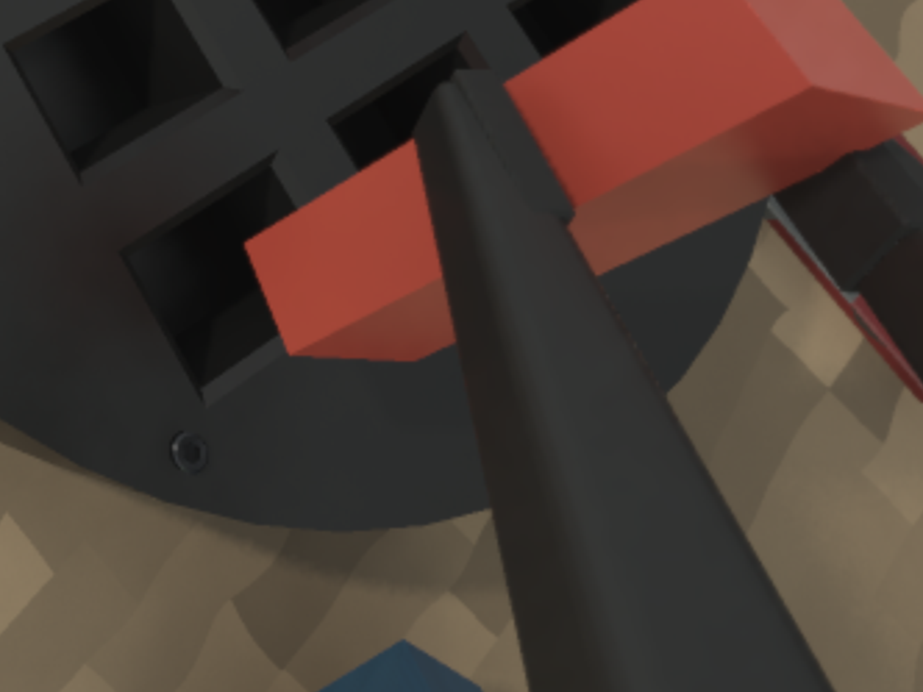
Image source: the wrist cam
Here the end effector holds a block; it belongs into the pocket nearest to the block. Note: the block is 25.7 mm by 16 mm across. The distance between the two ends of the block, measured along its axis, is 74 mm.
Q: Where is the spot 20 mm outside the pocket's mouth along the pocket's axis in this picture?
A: (317, 271)
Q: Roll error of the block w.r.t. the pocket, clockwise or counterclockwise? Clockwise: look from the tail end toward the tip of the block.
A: clockwise
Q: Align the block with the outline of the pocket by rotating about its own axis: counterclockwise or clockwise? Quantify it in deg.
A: 28° counterclockwise
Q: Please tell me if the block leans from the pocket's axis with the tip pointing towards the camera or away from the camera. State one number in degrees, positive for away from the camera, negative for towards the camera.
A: -18
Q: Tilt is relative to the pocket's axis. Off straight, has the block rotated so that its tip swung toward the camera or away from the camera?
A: Toward the camera
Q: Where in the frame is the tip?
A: (328, 302)
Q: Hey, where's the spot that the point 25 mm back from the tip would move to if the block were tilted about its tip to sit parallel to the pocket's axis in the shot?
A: (448, 305)
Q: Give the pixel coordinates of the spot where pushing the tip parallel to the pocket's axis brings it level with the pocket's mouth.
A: (242, 300)
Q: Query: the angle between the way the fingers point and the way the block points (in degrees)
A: 85
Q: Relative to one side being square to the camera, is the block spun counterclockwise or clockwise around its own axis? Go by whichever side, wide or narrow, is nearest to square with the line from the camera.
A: clockwise
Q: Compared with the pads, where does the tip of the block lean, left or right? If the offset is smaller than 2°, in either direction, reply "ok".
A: left
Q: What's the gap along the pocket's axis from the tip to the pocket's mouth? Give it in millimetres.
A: 22.7 mm
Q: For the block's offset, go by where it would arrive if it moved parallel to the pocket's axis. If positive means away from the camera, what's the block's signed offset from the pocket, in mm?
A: -0.9 mm
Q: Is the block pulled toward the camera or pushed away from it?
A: pulled
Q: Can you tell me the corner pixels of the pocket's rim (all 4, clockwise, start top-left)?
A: (133, 256), (277, 164), (352, 288), (208, 389)
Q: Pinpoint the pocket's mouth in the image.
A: (244, 272)
